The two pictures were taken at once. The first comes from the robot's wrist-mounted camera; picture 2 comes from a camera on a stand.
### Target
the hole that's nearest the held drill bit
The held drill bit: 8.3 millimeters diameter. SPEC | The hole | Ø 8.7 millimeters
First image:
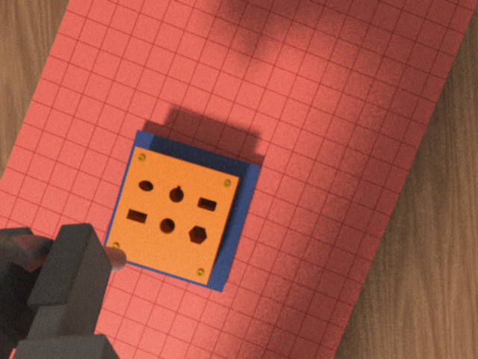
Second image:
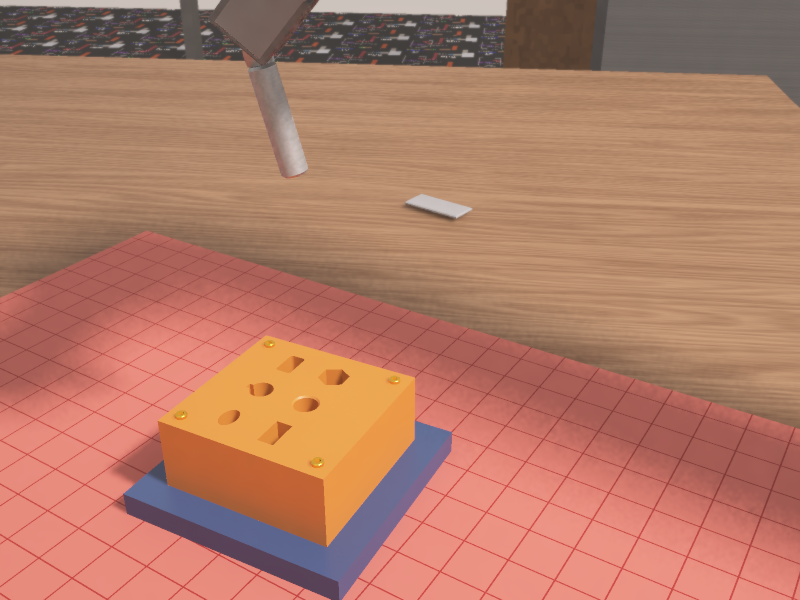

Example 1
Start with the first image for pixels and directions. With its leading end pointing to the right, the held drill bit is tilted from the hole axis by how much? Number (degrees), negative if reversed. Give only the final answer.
0.5
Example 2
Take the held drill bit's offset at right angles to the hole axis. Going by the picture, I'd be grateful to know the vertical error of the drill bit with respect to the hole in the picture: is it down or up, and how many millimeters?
Down, 1.3 mm
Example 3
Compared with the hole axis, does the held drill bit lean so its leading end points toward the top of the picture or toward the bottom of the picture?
Down
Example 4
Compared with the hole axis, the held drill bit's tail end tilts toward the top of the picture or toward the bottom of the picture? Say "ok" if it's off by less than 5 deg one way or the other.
Up
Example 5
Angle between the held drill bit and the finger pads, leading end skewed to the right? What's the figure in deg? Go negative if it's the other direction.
-0.5
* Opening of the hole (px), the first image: x=167, y=225
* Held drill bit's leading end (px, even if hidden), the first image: x=116, y=259
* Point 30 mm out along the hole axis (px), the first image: x=154, y=233
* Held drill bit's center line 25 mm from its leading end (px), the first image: x=86, y=257
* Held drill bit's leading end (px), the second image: x=295, y=174
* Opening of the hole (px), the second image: x=305, y=403
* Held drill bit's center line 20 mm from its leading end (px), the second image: x=275, y=109
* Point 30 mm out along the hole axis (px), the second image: x=301, y=328
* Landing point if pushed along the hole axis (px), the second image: x=308, y=404
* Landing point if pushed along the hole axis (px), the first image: x=166, y=227
